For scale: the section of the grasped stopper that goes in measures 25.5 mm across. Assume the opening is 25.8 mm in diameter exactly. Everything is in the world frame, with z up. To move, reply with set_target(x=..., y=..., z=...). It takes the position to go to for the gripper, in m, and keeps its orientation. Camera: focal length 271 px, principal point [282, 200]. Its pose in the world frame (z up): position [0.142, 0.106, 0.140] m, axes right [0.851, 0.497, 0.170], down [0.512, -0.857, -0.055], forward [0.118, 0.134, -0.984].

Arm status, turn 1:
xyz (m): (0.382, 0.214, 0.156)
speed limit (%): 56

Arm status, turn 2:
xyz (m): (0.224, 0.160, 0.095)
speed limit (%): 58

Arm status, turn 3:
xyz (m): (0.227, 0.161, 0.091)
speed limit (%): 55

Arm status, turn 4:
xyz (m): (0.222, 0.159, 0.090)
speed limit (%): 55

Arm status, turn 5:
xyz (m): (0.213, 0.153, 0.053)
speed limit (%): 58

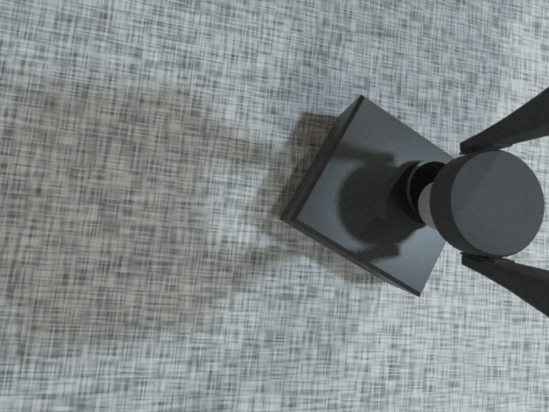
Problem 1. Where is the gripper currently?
(0.213, 0.153, 0.053)
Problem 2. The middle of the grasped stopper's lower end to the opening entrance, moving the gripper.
set_target(x=0.210, y=0.158, z=0.051)
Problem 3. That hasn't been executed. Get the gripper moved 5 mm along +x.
set_target(x=0.218, y=0.153, z=0.053)
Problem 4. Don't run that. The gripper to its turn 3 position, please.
set_target(x=0.227, y=0.161, z=0.091)
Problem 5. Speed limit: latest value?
58%
